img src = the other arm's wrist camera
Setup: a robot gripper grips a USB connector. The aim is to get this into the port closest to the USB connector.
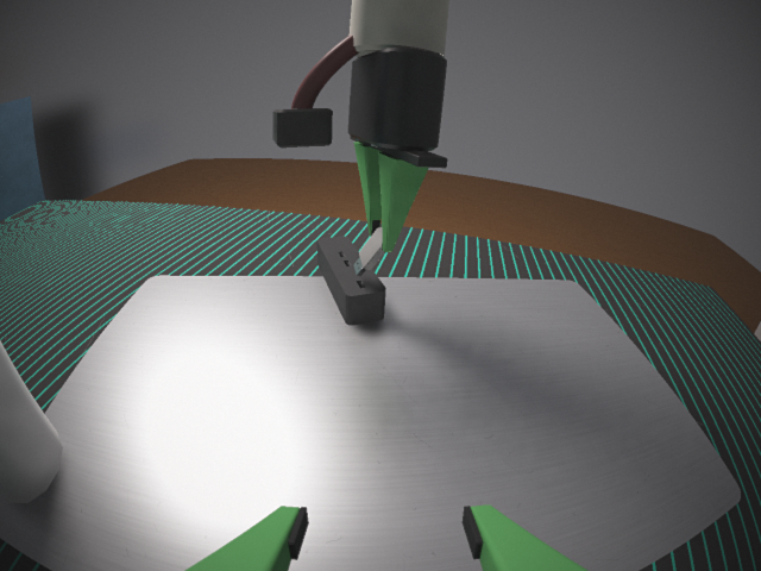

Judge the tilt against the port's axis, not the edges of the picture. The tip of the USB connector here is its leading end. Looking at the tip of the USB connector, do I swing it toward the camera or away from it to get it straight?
Toward
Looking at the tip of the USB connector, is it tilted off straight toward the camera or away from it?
Away
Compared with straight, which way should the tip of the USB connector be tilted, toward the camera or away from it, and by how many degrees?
Toward the camera, 14°
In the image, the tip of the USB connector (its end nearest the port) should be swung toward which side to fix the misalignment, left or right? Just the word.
right
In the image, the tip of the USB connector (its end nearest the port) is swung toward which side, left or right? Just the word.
left
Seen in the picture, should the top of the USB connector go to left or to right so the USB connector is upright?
left
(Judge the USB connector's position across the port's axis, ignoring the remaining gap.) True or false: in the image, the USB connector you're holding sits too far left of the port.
True
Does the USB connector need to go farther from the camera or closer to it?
Closer to the camera, by 7 mm.
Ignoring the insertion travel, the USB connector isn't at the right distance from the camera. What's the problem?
It's too far from the camera.
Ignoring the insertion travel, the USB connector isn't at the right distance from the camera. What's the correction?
Bring it closer to the camera.
